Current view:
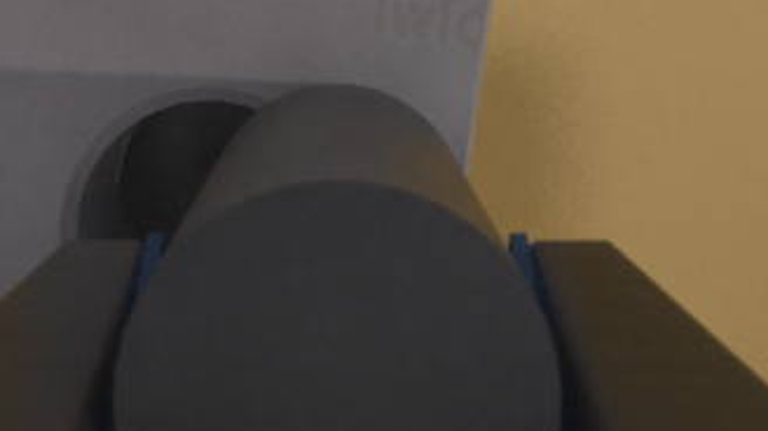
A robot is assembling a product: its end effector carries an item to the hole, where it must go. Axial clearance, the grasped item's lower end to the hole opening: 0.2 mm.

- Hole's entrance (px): (207, 234)
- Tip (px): (337, 213)
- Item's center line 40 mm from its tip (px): (337, 347)
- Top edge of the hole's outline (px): (207, 101)
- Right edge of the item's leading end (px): (467, 213)
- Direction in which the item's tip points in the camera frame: [0.00, -0.05, 1.00]
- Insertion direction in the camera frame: [0.00, -0.05, 1.00]
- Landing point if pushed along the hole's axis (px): (337, 213)
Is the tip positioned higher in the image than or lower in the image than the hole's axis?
Higher
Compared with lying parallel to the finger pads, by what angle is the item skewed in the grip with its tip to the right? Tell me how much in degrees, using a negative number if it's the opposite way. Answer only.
0
